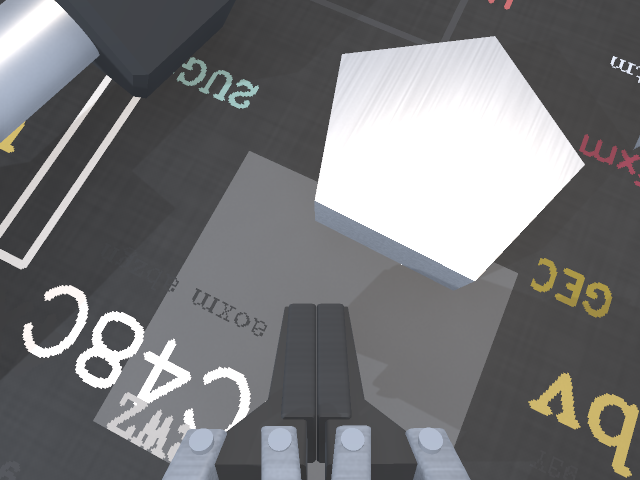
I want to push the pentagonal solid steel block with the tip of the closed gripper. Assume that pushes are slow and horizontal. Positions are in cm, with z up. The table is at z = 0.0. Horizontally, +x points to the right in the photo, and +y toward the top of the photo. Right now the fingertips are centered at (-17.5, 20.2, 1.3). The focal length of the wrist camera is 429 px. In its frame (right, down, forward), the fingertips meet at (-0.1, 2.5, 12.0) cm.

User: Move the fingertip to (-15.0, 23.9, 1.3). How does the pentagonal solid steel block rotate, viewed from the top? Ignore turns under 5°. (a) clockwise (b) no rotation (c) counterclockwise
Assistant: b

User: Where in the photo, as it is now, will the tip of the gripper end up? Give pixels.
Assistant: (399, 206)

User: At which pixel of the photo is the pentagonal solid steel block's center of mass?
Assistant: (433, 156)
